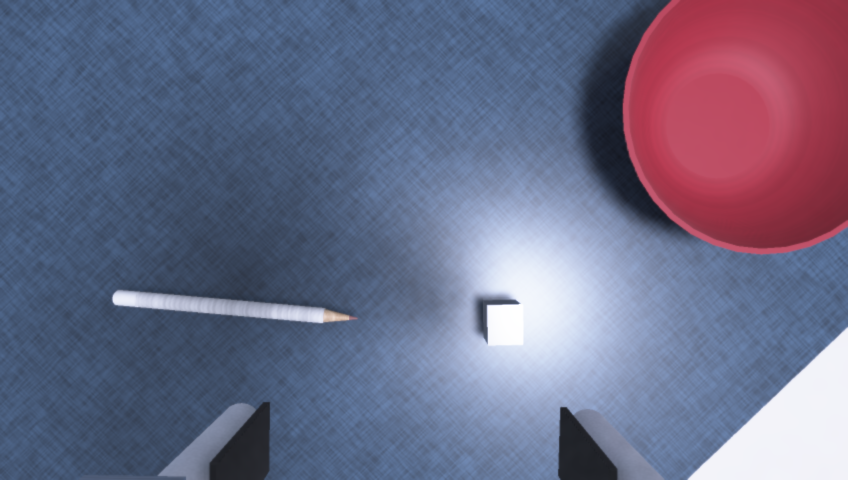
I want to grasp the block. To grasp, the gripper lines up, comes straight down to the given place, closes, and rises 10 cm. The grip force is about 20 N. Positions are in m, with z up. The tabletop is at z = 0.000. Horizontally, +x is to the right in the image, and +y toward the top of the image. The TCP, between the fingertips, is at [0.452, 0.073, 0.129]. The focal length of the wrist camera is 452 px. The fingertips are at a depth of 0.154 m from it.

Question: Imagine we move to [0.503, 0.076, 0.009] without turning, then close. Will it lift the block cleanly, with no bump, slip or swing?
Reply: Yes
